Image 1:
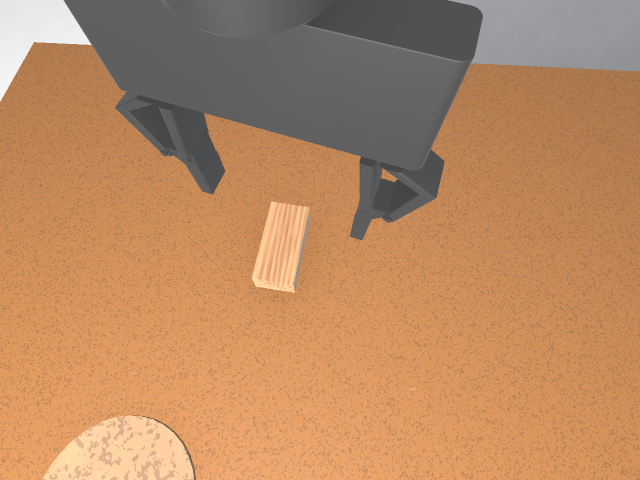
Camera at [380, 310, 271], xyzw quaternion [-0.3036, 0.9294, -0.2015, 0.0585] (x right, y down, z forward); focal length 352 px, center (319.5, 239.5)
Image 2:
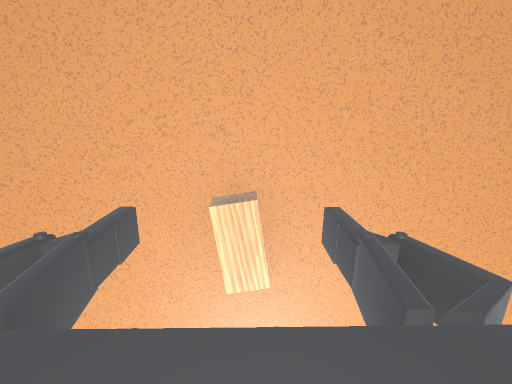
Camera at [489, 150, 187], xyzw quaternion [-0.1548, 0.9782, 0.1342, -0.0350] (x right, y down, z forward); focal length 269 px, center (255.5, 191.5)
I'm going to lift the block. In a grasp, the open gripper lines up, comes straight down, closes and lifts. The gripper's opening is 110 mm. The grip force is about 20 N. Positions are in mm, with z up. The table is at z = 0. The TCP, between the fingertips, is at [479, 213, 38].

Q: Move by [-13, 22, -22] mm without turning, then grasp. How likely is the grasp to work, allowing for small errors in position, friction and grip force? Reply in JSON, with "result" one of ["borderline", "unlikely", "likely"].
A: {"result": "likely"}

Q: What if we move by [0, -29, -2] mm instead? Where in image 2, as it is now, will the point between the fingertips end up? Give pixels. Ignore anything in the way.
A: [246, 179]
